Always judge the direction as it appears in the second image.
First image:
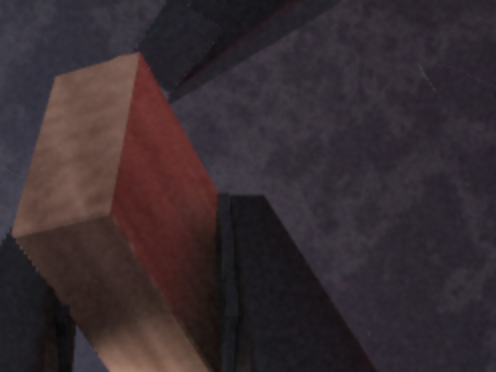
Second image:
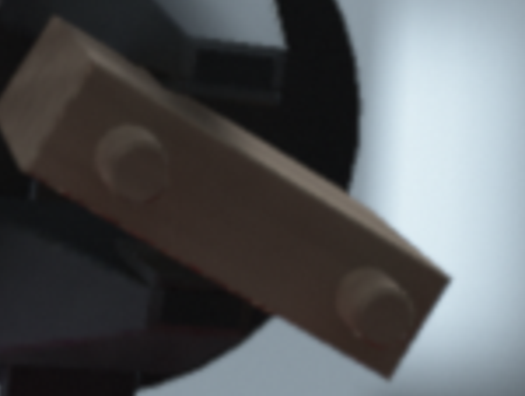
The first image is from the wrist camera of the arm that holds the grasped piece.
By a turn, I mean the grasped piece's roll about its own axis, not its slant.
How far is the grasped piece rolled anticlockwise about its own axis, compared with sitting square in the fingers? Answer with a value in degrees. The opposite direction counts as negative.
-24

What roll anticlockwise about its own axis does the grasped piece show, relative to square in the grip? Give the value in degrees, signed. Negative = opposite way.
-24

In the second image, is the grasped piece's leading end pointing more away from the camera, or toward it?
Toward
